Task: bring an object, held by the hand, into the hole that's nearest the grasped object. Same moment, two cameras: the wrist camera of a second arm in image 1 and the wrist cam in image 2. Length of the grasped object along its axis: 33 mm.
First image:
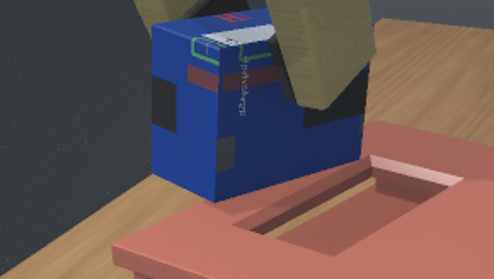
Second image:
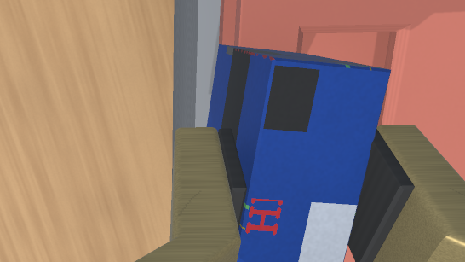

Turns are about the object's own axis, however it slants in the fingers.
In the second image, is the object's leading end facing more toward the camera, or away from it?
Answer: away
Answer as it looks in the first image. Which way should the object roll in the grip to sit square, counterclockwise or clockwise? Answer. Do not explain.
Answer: counterclockwise
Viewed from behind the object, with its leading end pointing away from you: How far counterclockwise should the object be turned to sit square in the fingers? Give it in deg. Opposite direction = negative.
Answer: 7
